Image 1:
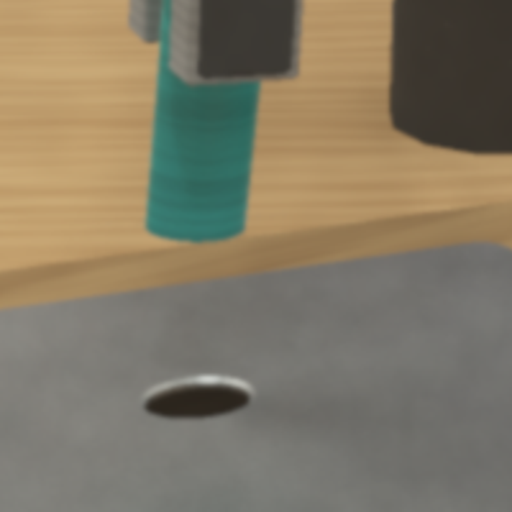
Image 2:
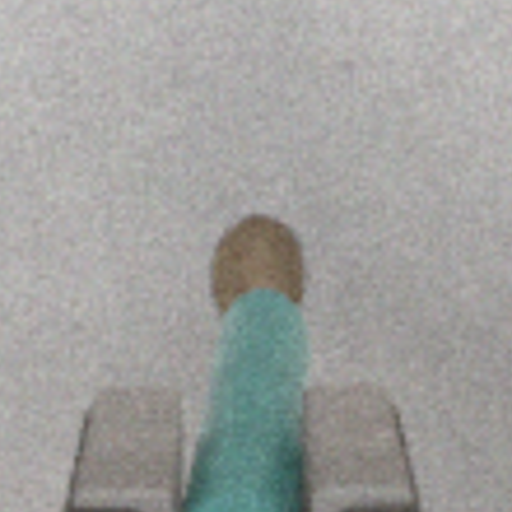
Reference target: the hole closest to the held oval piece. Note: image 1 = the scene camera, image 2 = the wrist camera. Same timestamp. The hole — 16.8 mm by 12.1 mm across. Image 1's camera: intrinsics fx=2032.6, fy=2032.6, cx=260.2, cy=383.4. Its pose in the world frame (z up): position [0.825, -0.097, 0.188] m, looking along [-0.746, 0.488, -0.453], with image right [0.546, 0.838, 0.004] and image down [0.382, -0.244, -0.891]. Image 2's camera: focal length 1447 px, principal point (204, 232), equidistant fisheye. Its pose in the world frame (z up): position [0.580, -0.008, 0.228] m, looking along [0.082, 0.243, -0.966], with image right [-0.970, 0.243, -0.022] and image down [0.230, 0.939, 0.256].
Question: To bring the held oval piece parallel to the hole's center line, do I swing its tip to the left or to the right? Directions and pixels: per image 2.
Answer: left

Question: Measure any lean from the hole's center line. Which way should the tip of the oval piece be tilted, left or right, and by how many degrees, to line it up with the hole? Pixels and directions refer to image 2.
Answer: Left, 4 degrees

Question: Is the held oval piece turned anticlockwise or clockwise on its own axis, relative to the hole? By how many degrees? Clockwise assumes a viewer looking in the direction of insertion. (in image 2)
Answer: 0°

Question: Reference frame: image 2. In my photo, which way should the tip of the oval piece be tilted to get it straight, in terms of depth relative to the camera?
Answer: Away from the camera
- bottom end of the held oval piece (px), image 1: (195, 226)
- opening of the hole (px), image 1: (197, 397)
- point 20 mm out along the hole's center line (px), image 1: (196, 277)
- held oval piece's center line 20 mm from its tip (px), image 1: (207, 98)
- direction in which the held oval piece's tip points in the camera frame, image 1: [-0.10, 0.87, 0.49]
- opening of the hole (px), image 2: (259, 280)
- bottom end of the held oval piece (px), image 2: (264, 351)
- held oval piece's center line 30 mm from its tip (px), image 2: (247, 479)
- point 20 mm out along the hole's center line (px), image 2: (262, 328)
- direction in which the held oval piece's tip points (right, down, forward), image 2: [0.09, -0.33, 0.94]
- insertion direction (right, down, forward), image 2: [0.02, -0.26, 0.97]
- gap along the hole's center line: 28.0 mm
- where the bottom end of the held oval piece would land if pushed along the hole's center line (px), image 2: (260, 280)
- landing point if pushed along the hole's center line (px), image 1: (197, 397)
